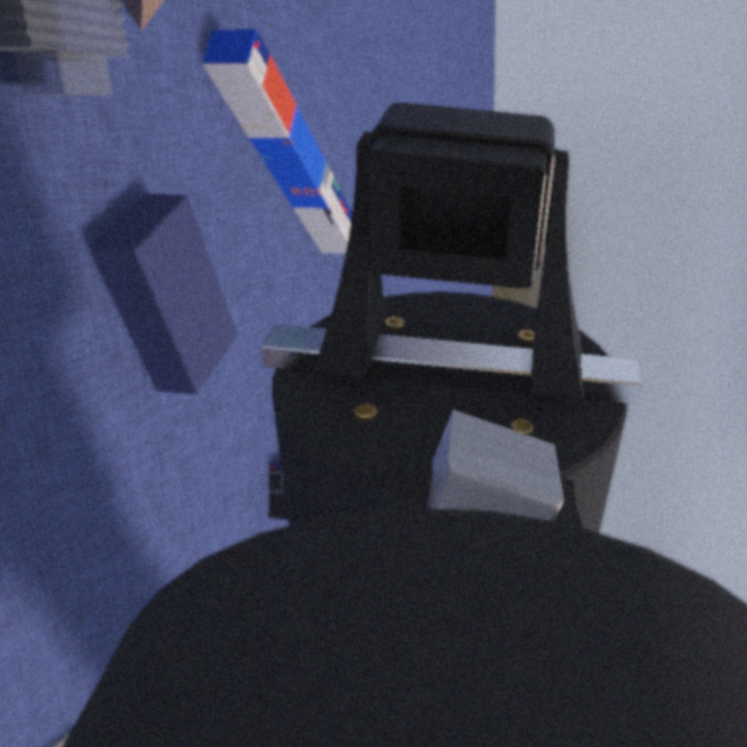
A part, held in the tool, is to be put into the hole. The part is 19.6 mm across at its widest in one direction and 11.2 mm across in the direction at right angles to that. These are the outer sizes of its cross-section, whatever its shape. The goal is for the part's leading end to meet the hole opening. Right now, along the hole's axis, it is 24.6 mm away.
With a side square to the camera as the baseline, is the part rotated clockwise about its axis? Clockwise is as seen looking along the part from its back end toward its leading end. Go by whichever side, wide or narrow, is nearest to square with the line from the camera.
Yes
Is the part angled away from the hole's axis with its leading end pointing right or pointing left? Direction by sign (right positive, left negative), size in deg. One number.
-3
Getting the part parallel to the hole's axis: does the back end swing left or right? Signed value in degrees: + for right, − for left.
-3
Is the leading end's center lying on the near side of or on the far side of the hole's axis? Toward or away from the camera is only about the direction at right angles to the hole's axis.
Far side
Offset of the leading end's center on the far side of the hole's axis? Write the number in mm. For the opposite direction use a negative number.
31
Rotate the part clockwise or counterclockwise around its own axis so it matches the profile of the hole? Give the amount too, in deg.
Counterclockwise, 16 degrees
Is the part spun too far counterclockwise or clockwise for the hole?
Clockwise
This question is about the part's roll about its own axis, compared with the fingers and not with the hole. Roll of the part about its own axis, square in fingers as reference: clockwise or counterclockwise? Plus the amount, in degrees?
Clockwise, 16 degrees
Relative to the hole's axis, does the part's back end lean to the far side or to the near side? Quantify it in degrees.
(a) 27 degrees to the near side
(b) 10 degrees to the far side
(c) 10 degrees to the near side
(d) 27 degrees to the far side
c
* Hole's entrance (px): (453, 223)
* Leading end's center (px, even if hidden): (492, 450)
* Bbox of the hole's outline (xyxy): [398, 185, 511, 259]
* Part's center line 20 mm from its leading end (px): (494, 508)
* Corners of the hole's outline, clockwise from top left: (398, 185), (511, 196), (505, 259), (398, 249)
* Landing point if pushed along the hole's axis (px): (500, 379)
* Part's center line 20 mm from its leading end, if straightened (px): (485, 524)
